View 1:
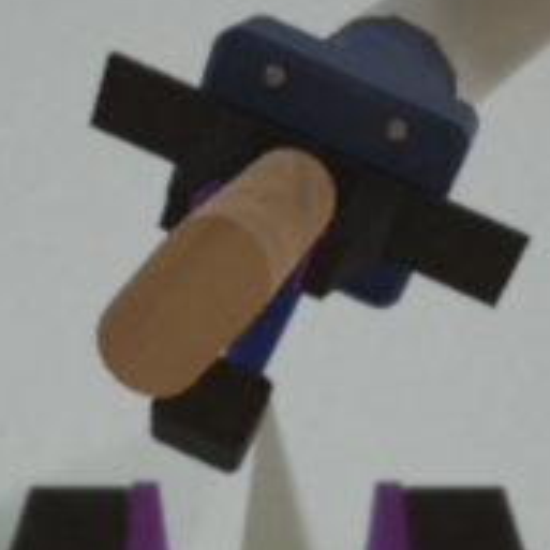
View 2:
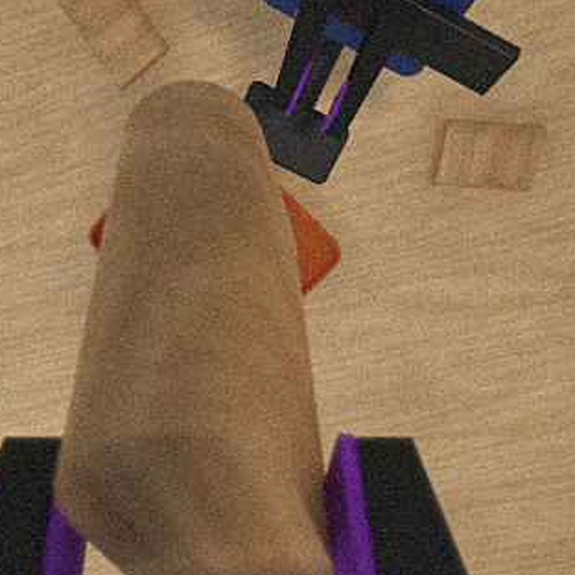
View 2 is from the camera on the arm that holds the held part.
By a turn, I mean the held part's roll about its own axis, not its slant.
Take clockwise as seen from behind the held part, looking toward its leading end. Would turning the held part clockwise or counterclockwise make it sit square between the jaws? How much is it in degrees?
20 degrees clockwise
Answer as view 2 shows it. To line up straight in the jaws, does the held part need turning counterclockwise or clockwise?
clockwise
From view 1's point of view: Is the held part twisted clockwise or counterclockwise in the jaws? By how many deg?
20 degrees clockwise
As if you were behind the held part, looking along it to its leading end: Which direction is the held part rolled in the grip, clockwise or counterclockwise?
counterclockwise
